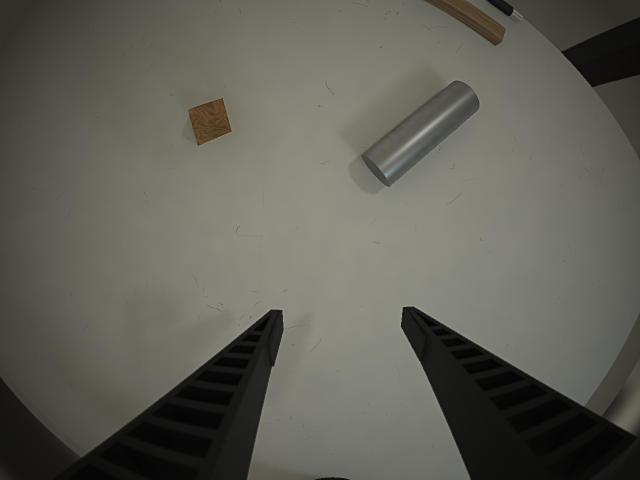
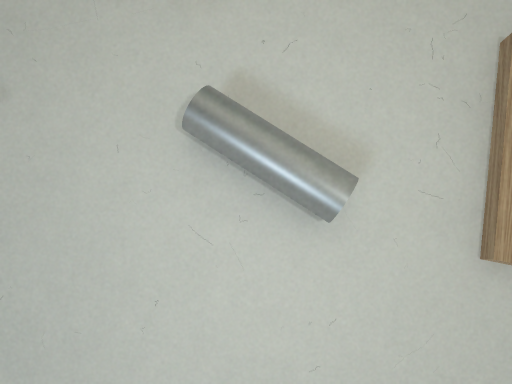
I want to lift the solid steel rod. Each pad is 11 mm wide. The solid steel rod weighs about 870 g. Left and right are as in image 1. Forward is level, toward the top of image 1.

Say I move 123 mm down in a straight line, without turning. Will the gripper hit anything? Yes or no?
Yes
